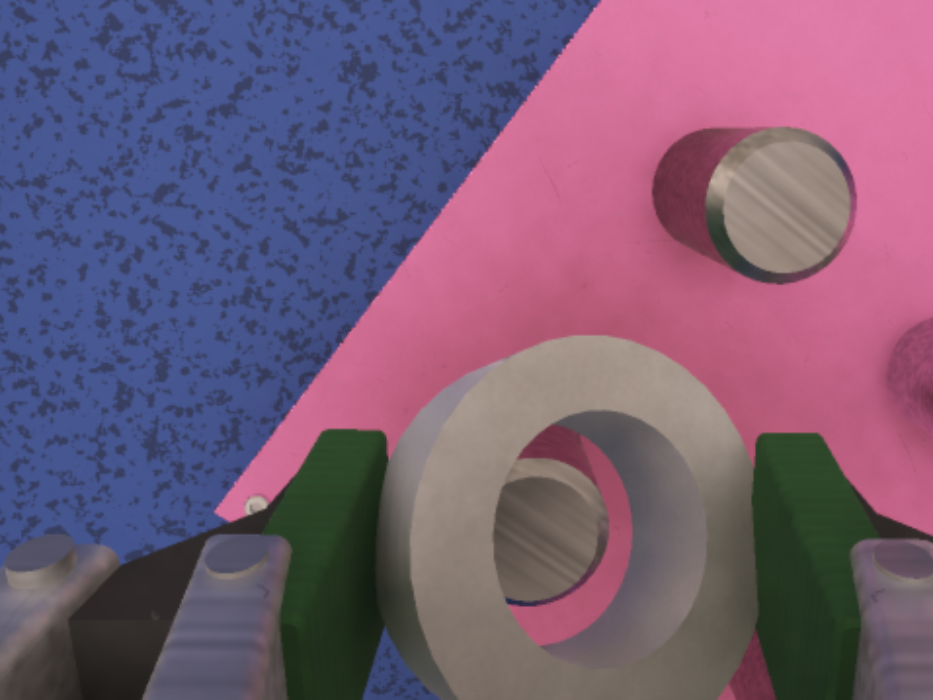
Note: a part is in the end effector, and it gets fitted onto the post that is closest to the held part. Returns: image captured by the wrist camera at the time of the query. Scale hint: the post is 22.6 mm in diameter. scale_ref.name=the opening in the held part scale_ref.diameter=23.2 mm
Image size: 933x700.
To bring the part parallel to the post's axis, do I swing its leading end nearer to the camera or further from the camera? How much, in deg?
nearer, 20.9°

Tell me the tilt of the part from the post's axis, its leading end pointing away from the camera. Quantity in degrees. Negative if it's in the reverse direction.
20.9

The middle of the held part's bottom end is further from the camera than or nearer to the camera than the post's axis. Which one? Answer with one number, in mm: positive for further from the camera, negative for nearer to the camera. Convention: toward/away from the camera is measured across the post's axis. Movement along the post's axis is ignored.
-13

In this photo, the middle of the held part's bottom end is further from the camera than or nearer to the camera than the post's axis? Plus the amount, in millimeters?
nearer, 13 mm

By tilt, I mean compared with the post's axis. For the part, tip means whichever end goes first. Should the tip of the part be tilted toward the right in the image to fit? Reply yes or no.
yes

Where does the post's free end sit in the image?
(533, 539)

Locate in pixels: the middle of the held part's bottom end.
(542, 529)

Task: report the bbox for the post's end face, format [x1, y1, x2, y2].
[467, 477, 597, 601]

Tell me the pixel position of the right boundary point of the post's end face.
(597, 525)

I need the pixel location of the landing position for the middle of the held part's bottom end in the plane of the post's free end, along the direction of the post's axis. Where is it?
(526, 448)
